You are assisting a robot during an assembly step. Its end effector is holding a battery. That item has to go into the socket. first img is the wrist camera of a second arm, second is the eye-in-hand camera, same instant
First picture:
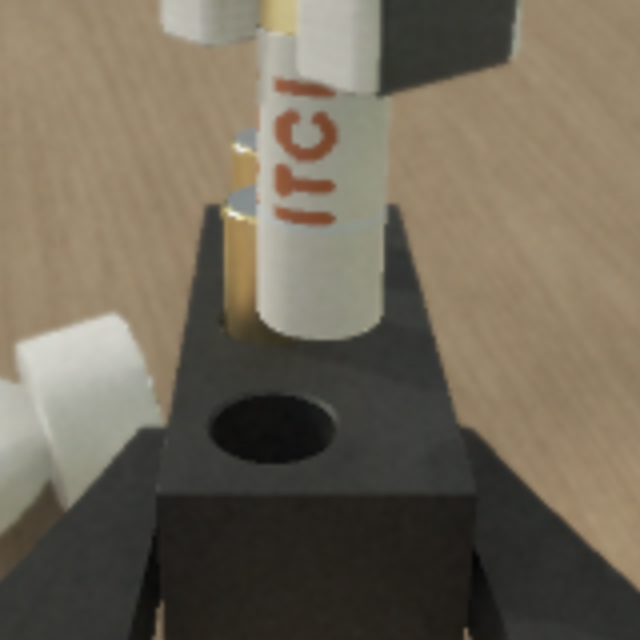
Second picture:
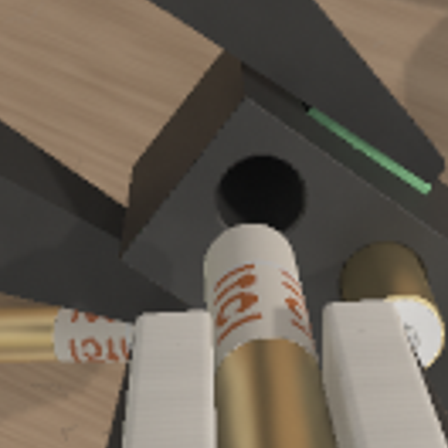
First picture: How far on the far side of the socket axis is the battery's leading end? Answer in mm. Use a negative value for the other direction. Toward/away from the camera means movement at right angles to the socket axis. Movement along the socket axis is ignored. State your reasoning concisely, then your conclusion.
The first picture: tip at (319, 315), socket at (273, 424)
The second picture: tip at (249, 264), socket at (260, 199)
Let g be the gap along the axis, d the offset away from the first picture's camera, and s the offset to the right in the first picture
s ≈ 4.0 mm
In the first picture it looks 9.1 mm out along the axis: 0.83 g + 0.55 d - 0.01 s = 9.1
In the second picture it looks -2.4 mm across the axis (right is positive): 0.69 d - 0.72 s = -2.4
Solving: g = 10.6 mm, d = 0.7 mm
Answer: 0.7

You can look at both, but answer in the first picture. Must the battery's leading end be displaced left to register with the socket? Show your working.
Tip at (319, 315), socket at (273, 424)
Gap along the axis ≈ 10.6 mm
Pushed straight in, it lands at (318, 420)
Its miss has a component of 44.7 px right
Scale that way ≈ 11.19 px/mm
Offset = 44.7 / 11.19 = 4.0 mm
Answer: yes
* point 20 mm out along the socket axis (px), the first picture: (272, 217)
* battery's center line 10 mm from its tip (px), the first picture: (322, 206)
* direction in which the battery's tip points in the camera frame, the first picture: [-0.01, 0.94, 0.34]
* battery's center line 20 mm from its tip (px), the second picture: (263, 358)
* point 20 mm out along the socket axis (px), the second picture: (270, 271)
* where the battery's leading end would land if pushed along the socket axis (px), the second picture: (245, 226)

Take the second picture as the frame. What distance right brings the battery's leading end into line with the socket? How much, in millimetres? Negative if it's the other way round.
2.3
